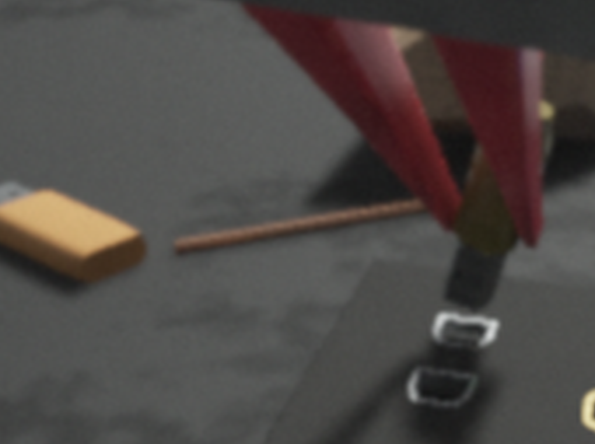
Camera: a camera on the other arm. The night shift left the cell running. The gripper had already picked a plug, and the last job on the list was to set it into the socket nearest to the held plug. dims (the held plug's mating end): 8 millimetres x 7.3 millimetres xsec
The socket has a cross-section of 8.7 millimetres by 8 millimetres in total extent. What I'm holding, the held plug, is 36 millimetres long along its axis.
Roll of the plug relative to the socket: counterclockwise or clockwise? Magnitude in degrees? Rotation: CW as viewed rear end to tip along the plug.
Can't tell exactly from this view: somewhere between 25 deg clockwise and 10 deg counterclockwise. A closer look or another angle would help.

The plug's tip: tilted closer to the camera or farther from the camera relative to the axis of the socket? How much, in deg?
2 deg farther

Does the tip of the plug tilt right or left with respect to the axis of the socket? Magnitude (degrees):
13 deg left

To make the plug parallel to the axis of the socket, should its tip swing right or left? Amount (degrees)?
13 deg right

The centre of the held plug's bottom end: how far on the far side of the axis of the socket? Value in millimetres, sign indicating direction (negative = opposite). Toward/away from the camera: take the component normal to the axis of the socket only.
+1.1
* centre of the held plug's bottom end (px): (465, 297)
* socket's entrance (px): (463, 331)
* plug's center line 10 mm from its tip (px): (481, 248)
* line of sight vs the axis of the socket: 59 deg
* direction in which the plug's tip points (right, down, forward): [-0.31, 0.82, 0.49]
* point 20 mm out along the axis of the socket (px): (468, 227)

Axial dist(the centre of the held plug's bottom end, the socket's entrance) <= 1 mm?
no
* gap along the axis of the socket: 6.1 mm
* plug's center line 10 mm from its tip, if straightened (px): (468, 245)
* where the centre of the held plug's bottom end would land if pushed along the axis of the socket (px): (464, 328)
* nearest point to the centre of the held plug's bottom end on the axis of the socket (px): (464, 300)
